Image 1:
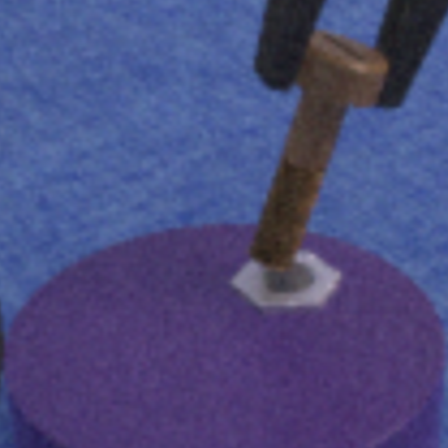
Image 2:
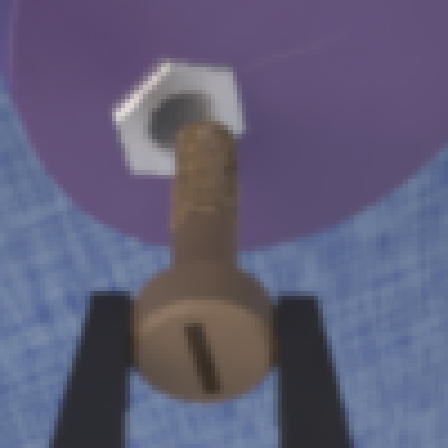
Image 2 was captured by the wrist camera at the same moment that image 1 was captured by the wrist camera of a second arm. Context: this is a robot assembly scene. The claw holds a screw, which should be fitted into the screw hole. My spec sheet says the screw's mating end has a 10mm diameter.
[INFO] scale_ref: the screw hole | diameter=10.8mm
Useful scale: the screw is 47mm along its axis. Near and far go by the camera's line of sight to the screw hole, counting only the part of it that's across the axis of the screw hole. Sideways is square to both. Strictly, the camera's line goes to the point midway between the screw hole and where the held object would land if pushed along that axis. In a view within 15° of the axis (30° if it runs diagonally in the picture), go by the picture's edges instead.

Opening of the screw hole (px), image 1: (286, 276)
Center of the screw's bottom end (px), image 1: (270, 259)
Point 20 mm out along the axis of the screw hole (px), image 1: (284, 191)
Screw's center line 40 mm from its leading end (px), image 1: (332, 80)
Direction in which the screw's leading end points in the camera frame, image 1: [-0.28, 0.83, 0.48]
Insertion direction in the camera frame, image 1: [0.04, 0.80, 0.60]
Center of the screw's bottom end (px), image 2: (206, 144)
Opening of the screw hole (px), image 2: (183, 124)
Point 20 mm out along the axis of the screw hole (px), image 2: (227, 198)
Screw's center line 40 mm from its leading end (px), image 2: (203, 321)
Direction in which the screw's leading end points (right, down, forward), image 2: [0.03, -0.71, 0.70]
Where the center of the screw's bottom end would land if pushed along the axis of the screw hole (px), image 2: (198, 131)
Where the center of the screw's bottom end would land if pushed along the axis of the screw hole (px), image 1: (270, 274)
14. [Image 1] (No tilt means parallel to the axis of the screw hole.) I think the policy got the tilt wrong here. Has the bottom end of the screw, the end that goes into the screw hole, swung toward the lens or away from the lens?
toward
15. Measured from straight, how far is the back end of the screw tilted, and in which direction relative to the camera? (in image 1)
8°, away from the camera
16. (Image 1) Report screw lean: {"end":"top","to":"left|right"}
{"end":"top","to":"right"}
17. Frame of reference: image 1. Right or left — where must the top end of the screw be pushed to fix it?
It must be pushed to the left.
